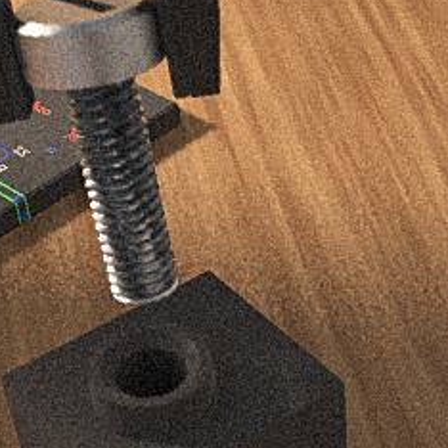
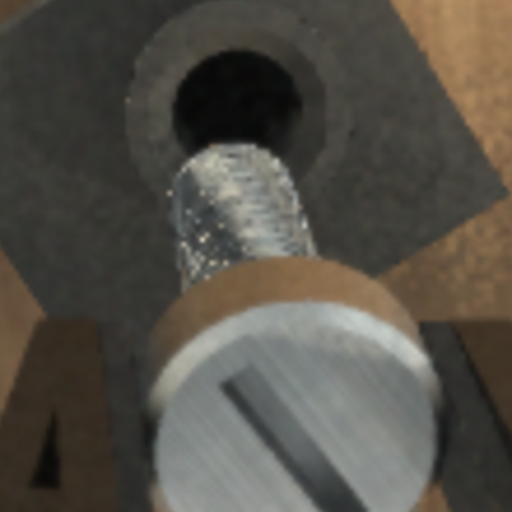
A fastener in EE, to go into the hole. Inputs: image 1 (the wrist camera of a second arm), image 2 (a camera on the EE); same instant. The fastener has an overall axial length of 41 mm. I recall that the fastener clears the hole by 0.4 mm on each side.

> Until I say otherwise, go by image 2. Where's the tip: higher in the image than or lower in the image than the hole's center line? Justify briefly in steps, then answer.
Tip at [230, 199], hole at [237, 117]
Gap along the axis ≈ 9.4 mm
Pushed straight in, it lands at [227, 181]
Its miss has a component of 63.9 px down in the image
Scale that way ≈ 12.21 px/mm
Offset = 63.9 / 12.21 = 5.2 mm
Answer: Lower

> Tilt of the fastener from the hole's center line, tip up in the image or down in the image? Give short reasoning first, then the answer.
Tip at [230, 199]
30 mm back along its center line: [274, 370]
If it were straight, that would be at [244, 273]
The difference has a component of 98.6 px down in the image
At about 15.08 px/mm, that's 98.6 / 15.08 = 6.5 mm
Its back end leans asin(6.5 / 30) = 13° that way, so its tip points up in the image
Answer: Up

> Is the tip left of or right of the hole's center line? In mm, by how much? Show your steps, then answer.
Tip at [230, 199], hole at [237, 117]
Gap along the axis ≈ 9.4 mm
Pushed straight in, it lands at [227, 181]
Its miss has a component of 8.6 px left
Scale that way ≈ 12.29 px/mm
Offset = 8.6 / 12.29 = 0.7 mm
Answer: Left, 0.7 mm

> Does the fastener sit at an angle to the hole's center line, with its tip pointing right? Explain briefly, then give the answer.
Tip at [230, 199]
30 mm back along its center line: [274, 370]
If it were straight, that would be at [244, 273]
The difference has a component of 33.8 px right
At about 15.51 px/mm, that's 33.8 / 15.51 = 2.2 mm
Its back end leans asin(2.2 / 30) = 4° that way, so its tip points left
Answer: No
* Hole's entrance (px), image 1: [149, 362]
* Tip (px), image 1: [145, 289]
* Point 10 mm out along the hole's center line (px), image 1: [140, 310]
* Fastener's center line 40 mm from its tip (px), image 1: [83, 10]
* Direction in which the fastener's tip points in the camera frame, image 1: [0.11, 0.81, 0.58]
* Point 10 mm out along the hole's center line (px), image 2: [242, 133]
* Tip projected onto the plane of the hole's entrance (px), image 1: [154, 338]
